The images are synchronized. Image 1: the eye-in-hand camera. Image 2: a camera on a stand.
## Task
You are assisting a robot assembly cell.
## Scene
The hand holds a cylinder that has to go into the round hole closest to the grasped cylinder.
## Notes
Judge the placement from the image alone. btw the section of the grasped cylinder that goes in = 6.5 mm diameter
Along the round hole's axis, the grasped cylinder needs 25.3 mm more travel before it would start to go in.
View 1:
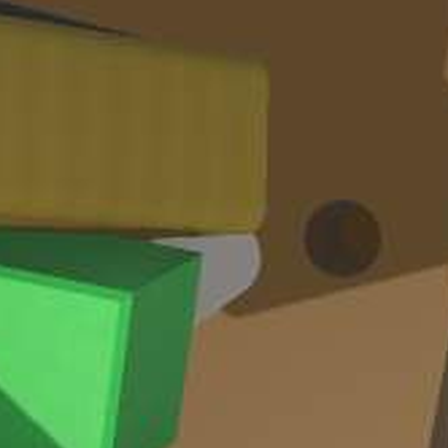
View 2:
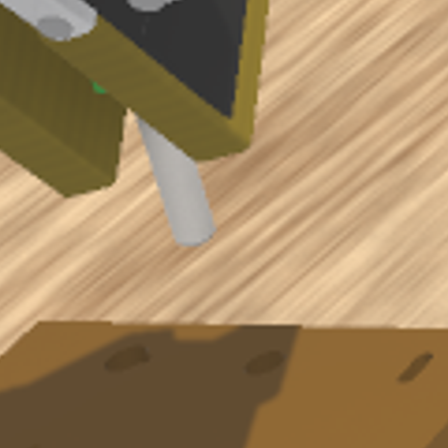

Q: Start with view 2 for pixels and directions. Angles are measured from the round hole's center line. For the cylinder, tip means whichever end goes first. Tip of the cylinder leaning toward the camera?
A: No

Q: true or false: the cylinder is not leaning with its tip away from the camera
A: false

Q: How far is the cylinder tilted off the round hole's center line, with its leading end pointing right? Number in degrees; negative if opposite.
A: -5

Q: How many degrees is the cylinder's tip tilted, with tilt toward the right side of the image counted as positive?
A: -5°

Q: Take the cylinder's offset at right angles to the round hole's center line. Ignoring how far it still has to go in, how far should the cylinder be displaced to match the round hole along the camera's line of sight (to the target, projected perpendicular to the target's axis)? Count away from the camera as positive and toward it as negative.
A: +3.1 mm

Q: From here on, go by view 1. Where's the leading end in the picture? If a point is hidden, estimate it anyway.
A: (221,254)

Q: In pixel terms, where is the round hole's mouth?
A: (342,238)

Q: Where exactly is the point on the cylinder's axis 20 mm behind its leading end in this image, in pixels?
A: (137,304)

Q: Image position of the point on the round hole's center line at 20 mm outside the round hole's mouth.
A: (287,250)

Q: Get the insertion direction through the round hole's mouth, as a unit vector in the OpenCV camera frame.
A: [0.34, -0.08, 0.94]

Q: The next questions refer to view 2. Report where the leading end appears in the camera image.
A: (196,238)

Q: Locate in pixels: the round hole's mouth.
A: (264,363)

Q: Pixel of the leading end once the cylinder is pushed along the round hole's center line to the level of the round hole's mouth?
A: (255,376)

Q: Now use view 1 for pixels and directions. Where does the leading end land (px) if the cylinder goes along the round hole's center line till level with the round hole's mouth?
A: (299,239)
